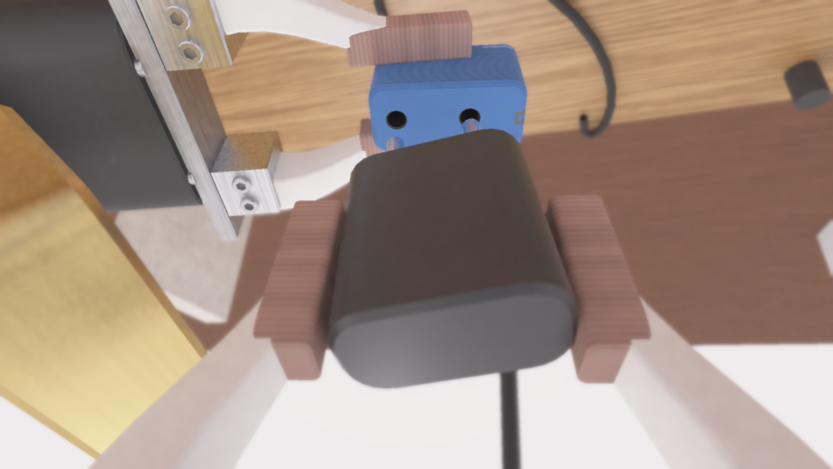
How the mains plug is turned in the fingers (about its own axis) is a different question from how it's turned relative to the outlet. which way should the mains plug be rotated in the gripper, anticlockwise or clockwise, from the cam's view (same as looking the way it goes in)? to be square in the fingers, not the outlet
clockwise

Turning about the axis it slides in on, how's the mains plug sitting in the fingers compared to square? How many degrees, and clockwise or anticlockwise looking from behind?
11 degrees anticlockwise

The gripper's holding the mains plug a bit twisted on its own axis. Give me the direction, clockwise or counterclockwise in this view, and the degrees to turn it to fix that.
Clockwise, 11°

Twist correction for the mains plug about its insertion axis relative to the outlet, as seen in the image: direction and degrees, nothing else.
clockwise 11°

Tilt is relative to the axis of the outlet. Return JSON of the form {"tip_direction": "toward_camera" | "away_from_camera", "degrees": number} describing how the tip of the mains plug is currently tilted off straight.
{"tip_direction": "away_from_camera", "degrees": 2}

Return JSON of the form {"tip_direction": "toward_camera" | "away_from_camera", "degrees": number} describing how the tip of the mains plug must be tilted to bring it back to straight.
{"tip_direction": "toward_camera", "degrees": 2}

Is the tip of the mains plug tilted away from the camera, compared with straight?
Yes

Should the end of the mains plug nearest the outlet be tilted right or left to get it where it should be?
right

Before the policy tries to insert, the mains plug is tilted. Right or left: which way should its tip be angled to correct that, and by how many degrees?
Right, 3 degrees

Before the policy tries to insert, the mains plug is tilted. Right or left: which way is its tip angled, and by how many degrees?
Left, 3 degrees
